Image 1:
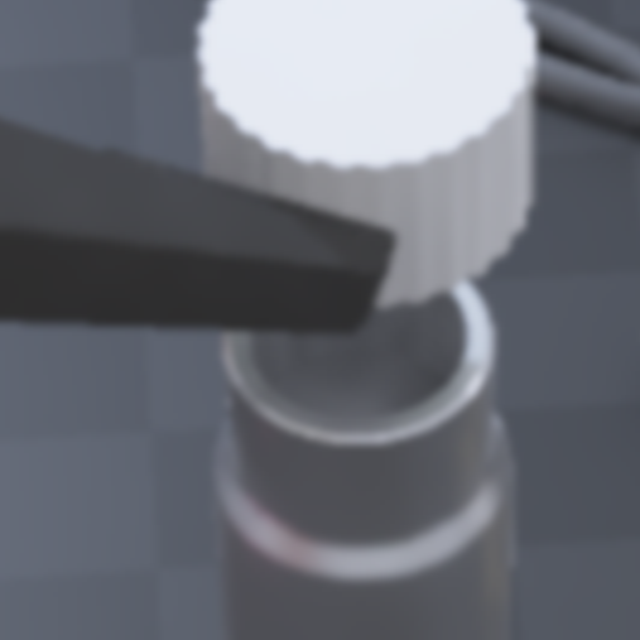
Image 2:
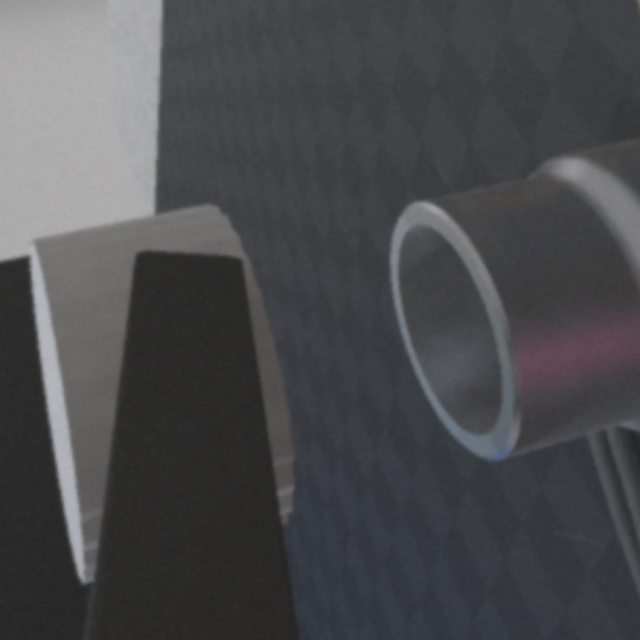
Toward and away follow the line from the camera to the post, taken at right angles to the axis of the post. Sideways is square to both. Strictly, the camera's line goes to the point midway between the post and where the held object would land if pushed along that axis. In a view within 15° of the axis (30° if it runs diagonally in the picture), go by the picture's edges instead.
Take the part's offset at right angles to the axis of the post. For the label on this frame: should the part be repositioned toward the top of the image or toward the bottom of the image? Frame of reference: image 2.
Bottom
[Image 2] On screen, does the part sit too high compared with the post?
Yes
